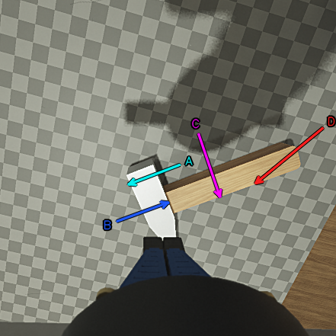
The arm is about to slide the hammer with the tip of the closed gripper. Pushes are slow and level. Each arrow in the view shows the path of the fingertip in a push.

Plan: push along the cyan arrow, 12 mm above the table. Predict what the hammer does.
It slides, and turns counterclockwise by about 40° (seen from above).
